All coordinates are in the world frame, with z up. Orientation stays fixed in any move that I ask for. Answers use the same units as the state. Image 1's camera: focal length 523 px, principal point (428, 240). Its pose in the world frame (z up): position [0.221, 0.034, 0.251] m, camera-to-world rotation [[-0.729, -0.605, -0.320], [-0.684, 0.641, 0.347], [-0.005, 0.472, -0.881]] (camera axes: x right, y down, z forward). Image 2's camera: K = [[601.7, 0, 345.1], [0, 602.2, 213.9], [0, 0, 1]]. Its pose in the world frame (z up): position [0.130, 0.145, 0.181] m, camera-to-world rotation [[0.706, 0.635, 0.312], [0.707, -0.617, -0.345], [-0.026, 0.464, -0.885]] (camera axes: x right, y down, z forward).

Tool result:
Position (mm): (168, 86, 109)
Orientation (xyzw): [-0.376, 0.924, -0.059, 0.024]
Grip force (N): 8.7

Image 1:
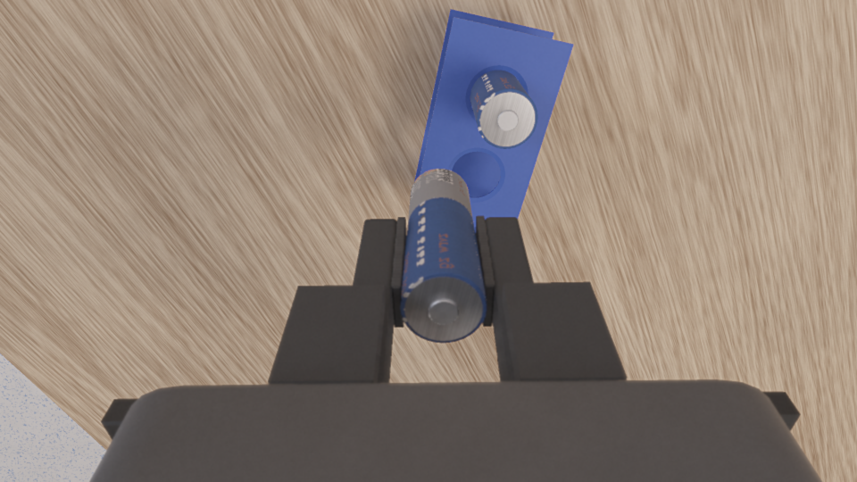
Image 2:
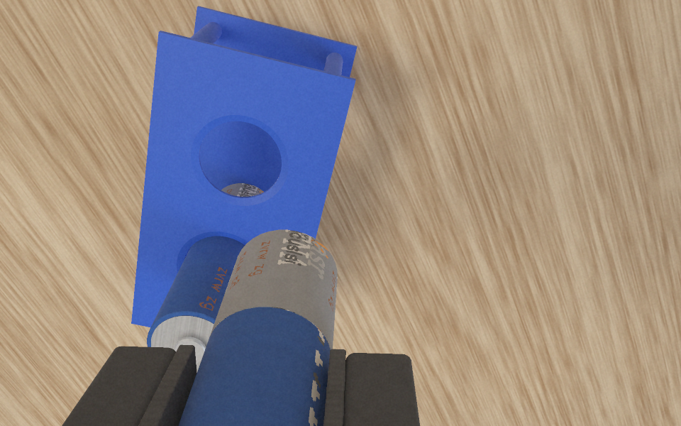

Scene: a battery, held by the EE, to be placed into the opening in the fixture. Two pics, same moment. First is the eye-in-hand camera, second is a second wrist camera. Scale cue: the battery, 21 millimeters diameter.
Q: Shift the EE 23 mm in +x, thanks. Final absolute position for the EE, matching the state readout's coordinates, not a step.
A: (191, 86, 109)

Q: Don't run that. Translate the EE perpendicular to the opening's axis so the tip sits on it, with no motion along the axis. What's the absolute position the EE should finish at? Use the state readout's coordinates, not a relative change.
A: (151, 80, 109)

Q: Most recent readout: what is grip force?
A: 8.7 N
